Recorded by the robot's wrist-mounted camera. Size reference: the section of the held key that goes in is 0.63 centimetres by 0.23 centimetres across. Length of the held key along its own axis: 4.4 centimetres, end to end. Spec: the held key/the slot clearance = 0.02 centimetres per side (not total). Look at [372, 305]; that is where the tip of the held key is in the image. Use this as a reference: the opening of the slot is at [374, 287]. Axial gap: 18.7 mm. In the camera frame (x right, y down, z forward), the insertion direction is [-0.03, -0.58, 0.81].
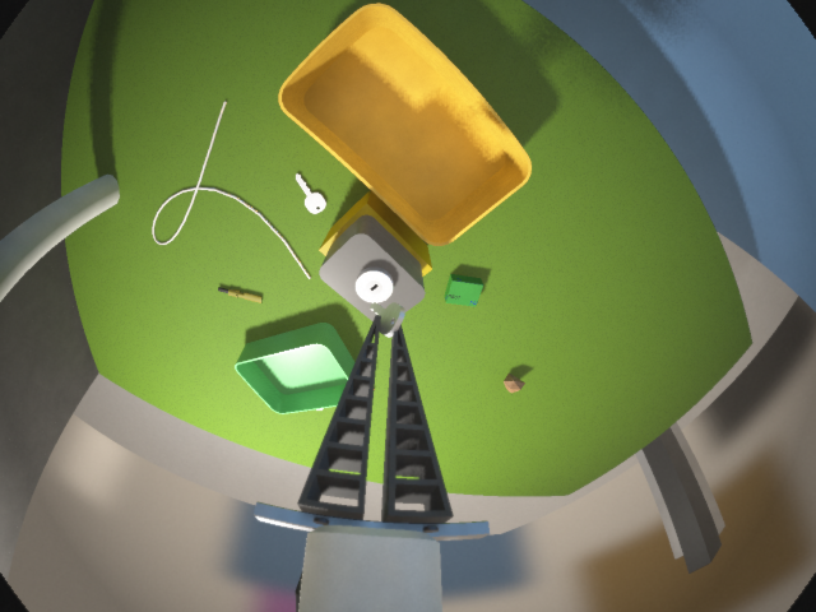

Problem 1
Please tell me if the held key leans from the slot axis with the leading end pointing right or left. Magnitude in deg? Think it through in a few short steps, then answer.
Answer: Leading end at [372, 305]
30 mm back along its center line: [388, 317]
If it were straight, that would be at [369, 334]
The difference has a component of 17.1 px right
At about 1.66 px/mm, that's 17.1 / 1.66 = 10.3 mm
Its back end leans asin(10.3 / 30) = 20° that way, so its leading end points left
=> Left, 20°

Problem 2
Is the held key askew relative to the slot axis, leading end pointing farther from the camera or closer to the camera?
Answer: Farther

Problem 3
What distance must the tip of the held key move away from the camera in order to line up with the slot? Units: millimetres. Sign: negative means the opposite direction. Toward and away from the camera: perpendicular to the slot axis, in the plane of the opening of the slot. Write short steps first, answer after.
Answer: Leading end at [372, 305], slot at [374, 287]
Gap along the axis ≈ 18.7 mm
Pushed straight in, it lands at [374, 290]
Its miss has a component of 3.1 px farther from the camera
Scale that way ≈ 1.15 px/mm
Offset = 3.1 / 1.15 = 2.7 mm
=> -2.7

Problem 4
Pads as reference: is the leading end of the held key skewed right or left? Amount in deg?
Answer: Left, 21°

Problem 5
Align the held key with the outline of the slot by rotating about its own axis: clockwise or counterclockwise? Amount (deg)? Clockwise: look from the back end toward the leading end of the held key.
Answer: Unclear from this view: probably between 47° clockwise and 6° clockwise. A closer look or another angle would help.
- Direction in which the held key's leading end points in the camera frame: [-0.42, -0.24, 0.87]
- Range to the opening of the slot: 22.3 cm
